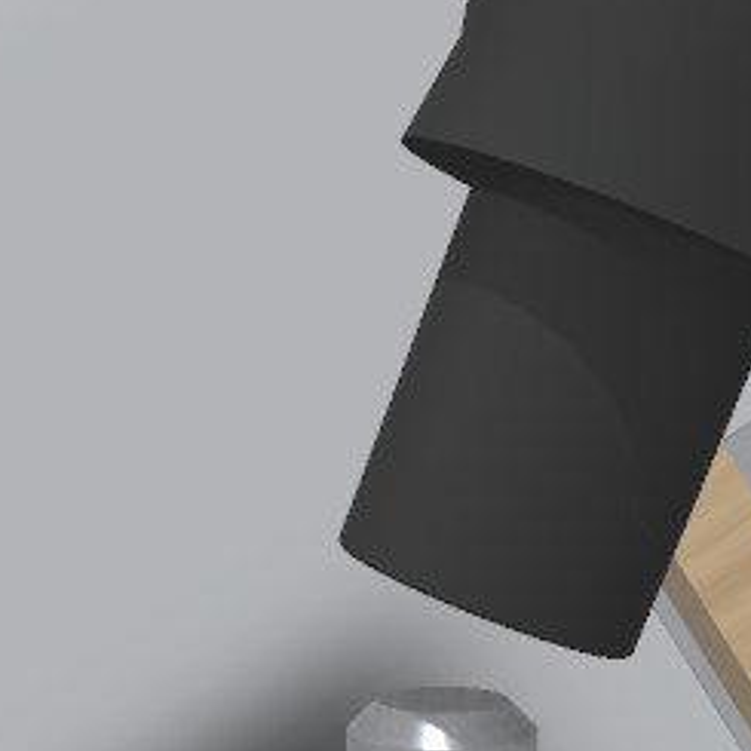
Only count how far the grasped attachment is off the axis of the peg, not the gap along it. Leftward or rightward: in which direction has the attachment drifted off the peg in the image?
Rightward
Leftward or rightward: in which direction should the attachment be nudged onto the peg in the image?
Leftward
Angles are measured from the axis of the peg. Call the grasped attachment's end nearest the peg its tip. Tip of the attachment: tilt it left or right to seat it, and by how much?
Right by 21°
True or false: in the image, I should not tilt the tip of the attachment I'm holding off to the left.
True
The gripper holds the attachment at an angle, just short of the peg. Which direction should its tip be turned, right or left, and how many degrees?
Right, 21 degrees
